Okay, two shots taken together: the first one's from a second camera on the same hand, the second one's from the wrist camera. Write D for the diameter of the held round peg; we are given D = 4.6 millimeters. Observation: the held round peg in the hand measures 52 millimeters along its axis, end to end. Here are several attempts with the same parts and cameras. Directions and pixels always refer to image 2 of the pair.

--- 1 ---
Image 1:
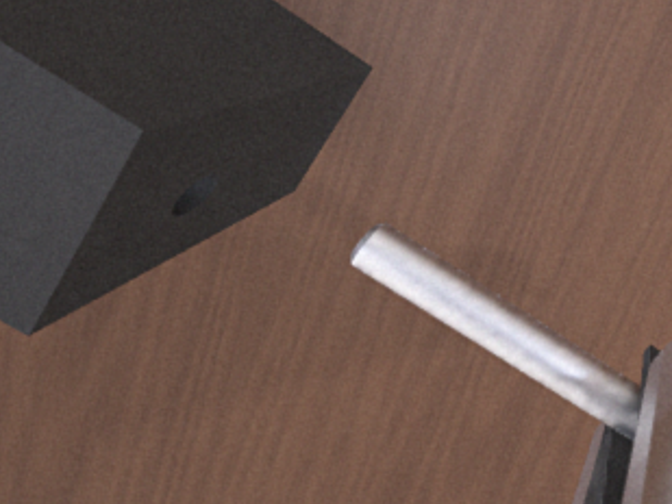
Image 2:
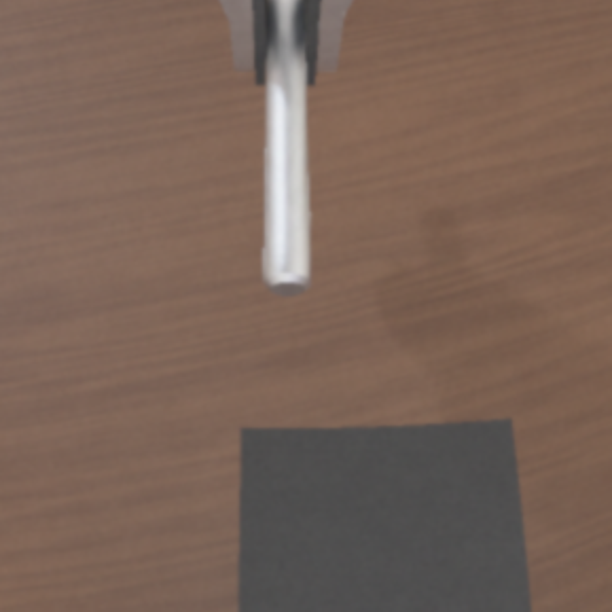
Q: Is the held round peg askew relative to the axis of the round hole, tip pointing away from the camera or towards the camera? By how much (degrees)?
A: 0°
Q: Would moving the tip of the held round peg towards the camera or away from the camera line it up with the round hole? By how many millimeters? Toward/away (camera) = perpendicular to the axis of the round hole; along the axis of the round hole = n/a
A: 3.5 mm away
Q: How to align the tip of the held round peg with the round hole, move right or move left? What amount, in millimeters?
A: 7.6 mm right
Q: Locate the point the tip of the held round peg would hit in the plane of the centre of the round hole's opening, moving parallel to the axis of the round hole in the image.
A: (288, 452)

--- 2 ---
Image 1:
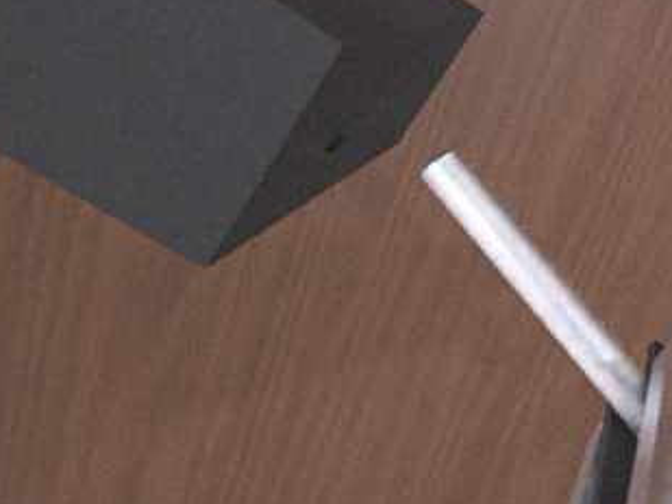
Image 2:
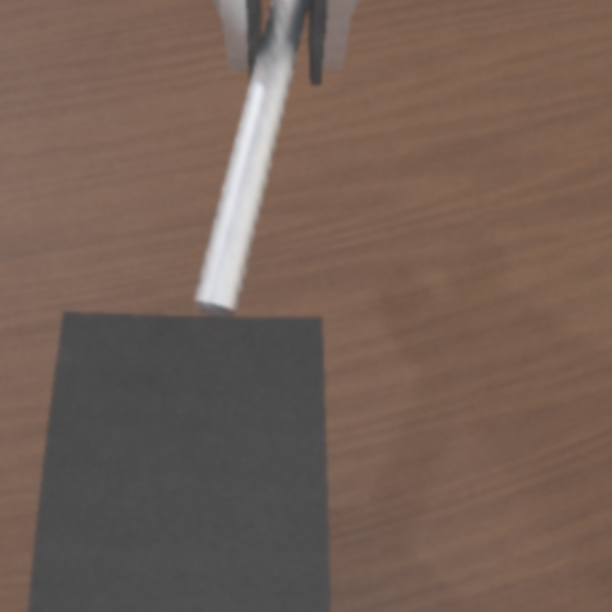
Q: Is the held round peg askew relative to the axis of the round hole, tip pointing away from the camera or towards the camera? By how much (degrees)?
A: 13° away
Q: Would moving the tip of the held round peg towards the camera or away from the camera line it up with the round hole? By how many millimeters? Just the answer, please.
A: 4.5 mm towards
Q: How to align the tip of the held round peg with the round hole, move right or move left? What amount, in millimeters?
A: 0.0 mm
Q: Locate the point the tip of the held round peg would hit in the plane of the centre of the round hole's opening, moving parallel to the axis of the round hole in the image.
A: (210, 381)

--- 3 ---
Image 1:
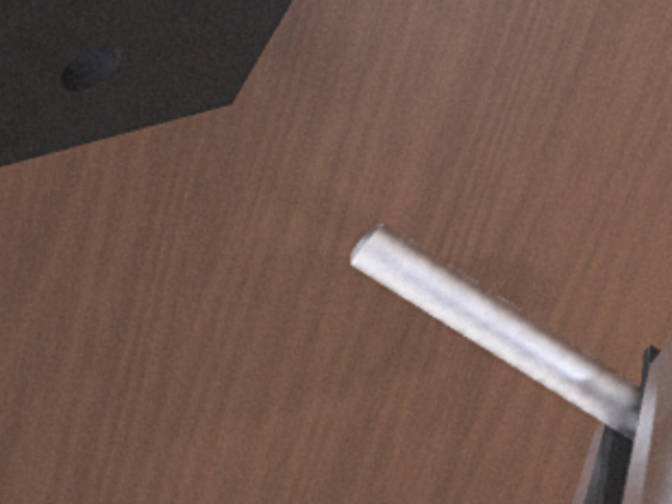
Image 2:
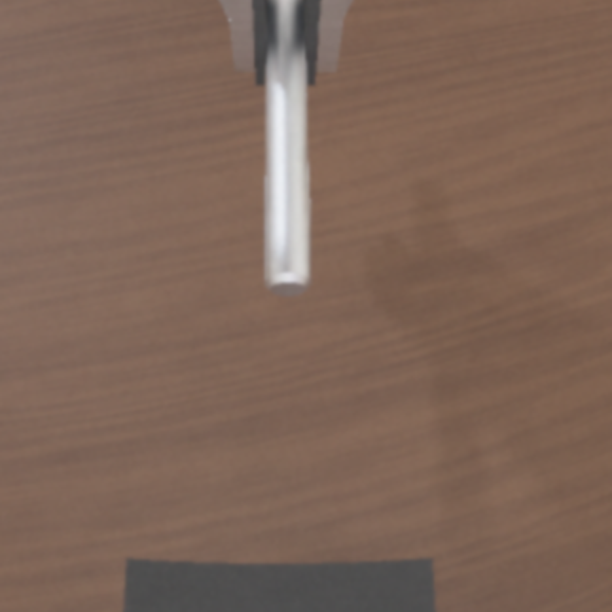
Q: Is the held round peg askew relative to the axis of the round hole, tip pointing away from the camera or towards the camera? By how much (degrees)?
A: 0°
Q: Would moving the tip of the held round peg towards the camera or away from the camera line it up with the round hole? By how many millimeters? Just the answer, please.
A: 0.0 mm
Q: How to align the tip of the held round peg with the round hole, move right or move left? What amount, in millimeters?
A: 0.0 mm
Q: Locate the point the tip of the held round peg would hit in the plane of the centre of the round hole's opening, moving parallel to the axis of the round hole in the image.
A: (290, 575)

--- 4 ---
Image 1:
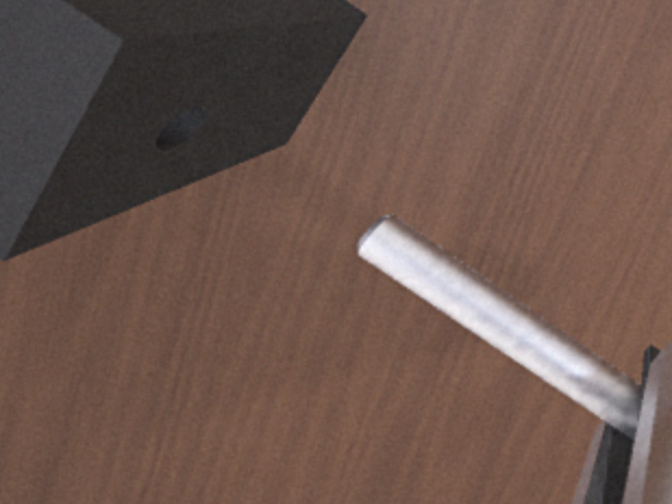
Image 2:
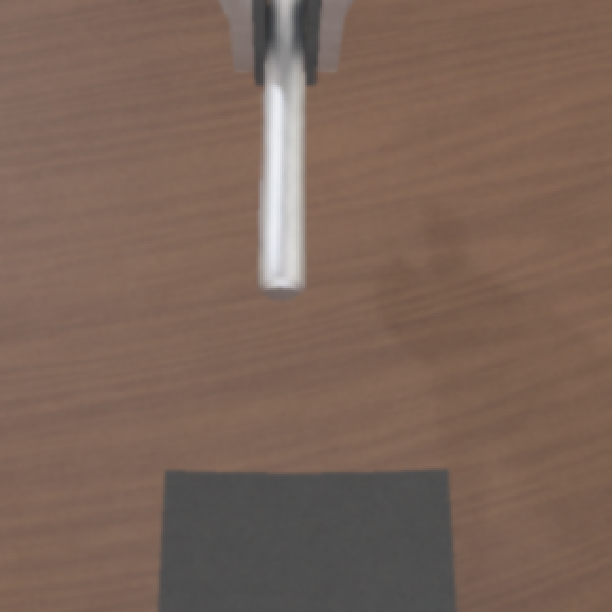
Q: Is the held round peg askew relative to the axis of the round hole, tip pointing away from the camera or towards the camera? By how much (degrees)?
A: 1° away
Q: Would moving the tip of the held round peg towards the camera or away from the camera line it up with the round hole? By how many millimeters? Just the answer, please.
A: 1.9 mm away
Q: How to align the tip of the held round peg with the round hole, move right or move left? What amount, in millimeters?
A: 2.9 mm right
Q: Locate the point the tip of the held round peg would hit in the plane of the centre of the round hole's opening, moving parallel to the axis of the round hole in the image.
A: (279, 495)

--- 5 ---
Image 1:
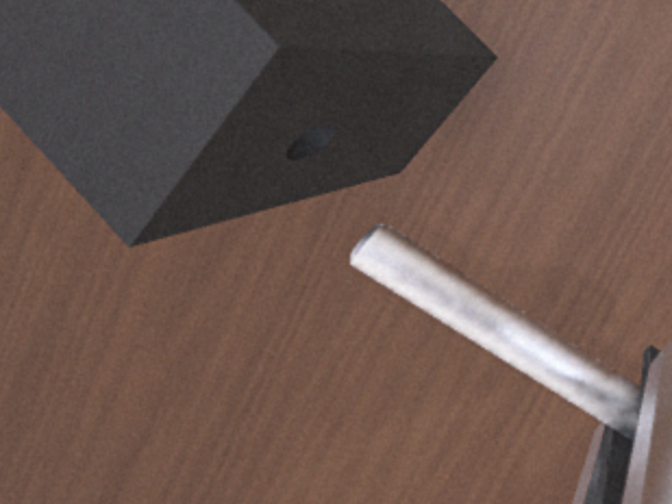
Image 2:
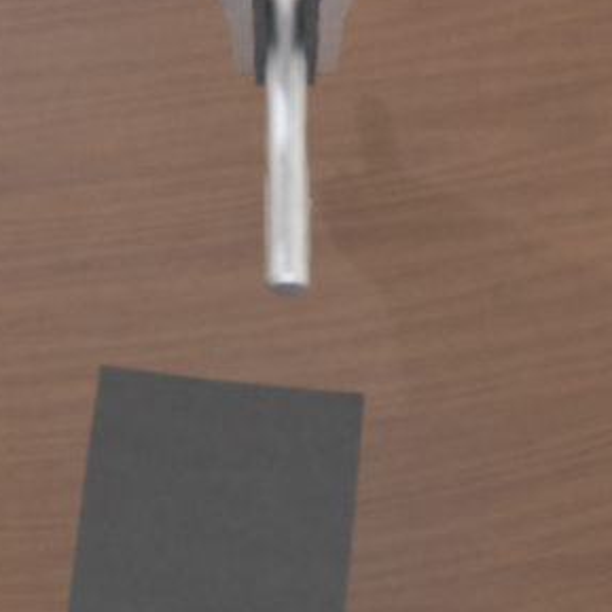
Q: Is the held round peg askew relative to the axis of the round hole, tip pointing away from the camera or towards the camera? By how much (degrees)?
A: 13° towards
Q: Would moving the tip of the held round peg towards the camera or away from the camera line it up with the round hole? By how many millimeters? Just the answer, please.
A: 0.8 mm away
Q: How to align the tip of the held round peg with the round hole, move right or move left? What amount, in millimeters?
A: 2.7 mm left
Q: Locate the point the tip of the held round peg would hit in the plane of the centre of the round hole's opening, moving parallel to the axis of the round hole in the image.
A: (277, 395)
